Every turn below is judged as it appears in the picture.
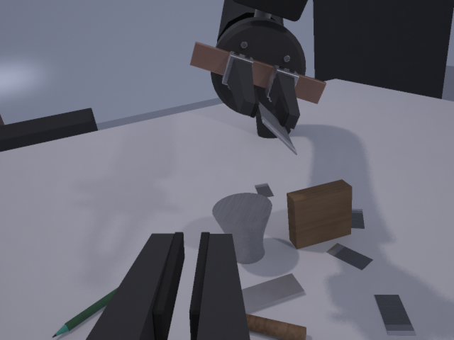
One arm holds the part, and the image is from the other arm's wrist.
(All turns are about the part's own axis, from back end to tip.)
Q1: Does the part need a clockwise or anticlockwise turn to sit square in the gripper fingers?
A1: anticlockwise
